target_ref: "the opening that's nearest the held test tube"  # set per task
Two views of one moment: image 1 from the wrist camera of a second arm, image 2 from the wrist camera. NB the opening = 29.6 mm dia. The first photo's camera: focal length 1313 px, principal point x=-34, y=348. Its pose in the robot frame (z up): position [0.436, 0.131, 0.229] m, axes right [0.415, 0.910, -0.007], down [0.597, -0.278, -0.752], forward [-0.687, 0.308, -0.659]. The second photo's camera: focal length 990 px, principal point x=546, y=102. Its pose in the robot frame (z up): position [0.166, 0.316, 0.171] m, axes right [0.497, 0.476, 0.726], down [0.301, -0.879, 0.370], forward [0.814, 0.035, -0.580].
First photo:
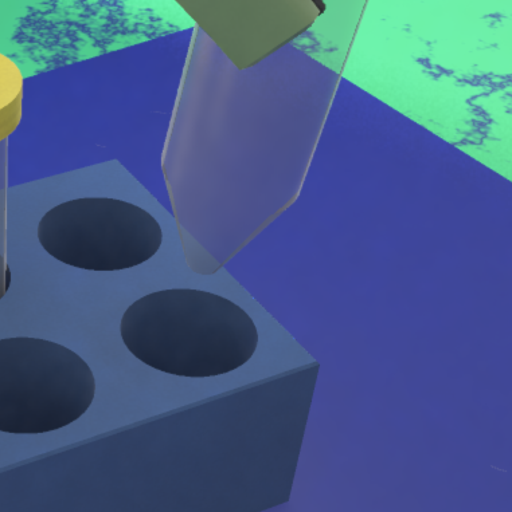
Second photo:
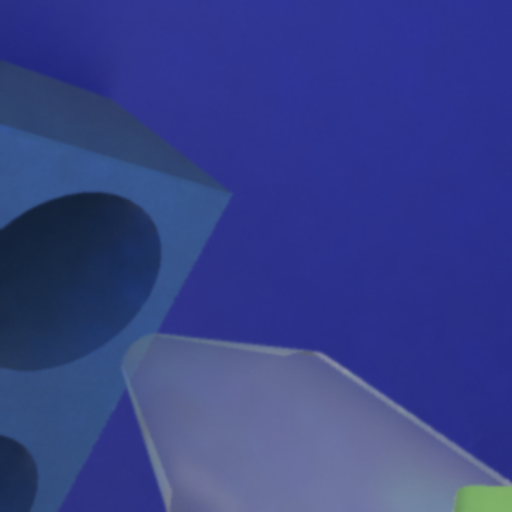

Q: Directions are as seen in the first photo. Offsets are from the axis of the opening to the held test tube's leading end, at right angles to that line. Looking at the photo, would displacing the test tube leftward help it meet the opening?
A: Yes
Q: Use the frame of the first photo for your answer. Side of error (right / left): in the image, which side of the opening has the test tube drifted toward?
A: Right
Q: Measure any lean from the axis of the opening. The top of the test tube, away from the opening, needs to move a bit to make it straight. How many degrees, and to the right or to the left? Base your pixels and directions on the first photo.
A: 7° to the left
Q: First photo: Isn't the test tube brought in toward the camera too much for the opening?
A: Yes
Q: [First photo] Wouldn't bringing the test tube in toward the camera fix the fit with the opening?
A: No
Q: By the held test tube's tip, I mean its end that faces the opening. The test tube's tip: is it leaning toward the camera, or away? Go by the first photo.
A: away
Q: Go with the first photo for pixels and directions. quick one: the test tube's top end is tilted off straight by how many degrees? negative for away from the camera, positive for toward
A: +4°
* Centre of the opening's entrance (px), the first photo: x=188, y=331
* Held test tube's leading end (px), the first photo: x=202, y=263
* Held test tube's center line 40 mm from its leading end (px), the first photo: x=251, y=105
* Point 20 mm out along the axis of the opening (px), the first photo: x=198, y=257
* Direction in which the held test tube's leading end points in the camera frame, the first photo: [-0.09, 0.68, 0.73]
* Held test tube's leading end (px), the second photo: x=143, y=355
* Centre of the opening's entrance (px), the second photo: x=67, y=282
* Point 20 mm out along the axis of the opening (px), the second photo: x=132, y=351
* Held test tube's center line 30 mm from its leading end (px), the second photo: x=292, y=471
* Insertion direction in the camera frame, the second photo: [-0.73, -0.37, 0.58]
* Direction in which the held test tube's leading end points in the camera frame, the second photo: [-0.81, -0.36, 0.47]
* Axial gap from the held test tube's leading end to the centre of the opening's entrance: 20 mm
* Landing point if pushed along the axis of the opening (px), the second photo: x=78, y=286
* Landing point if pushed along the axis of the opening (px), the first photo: x=192, y=337
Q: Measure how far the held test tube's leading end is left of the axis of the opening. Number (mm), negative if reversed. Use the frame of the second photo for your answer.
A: -1
